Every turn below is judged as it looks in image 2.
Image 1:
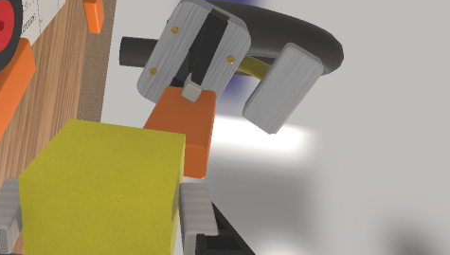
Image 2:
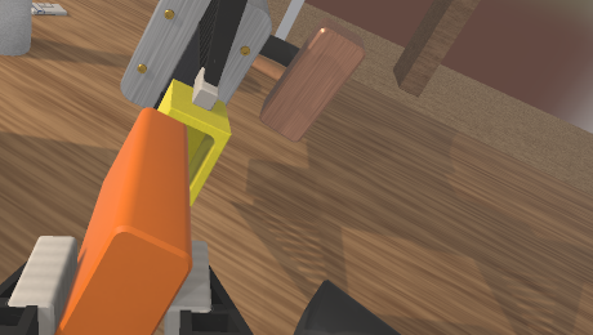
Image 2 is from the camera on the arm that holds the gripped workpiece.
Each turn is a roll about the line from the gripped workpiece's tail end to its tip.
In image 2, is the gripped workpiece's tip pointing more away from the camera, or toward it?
away

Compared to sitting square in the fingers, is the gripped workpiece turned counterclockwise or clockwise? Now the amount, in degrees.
clockwise, 26 degrees
